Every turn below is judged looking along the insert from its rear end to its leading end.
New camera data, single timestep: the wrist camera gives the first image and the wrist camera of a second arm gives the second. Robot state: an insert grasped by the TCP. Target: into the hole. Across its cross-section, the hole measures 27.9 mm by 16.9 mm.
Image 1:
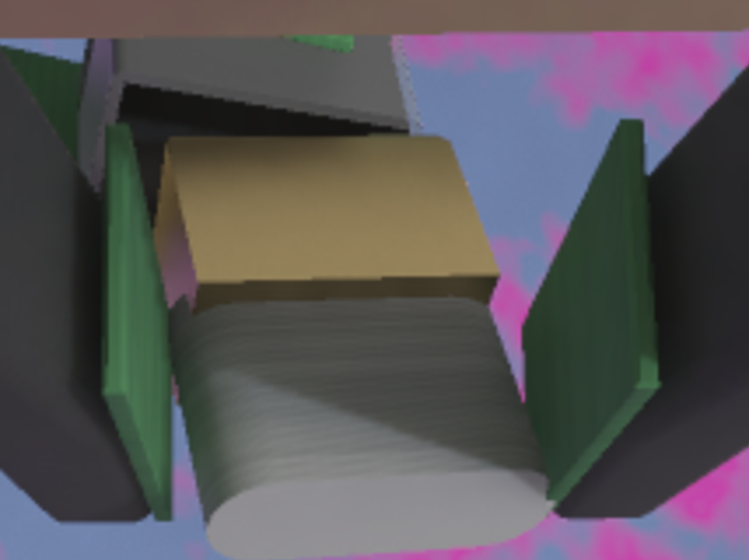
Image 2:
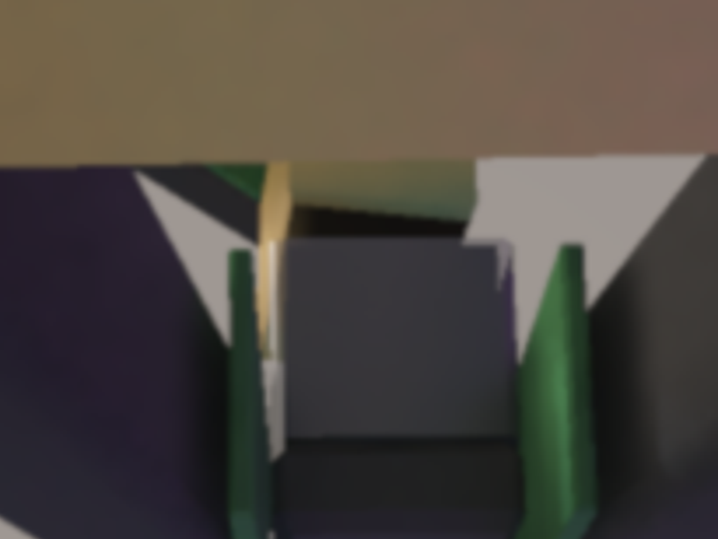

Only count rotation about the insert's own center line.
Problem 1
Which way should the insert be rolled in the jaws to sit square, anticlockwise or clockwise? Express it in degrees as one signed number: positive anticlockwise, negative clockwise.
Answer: +9.8
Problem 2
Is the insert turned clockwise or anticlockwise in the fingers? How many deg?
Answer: Clockwise, 9.8°
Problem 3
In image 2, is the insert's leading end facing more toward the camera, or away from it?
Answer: Toward
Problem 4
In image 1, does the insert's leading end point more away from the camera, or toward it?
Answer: Away
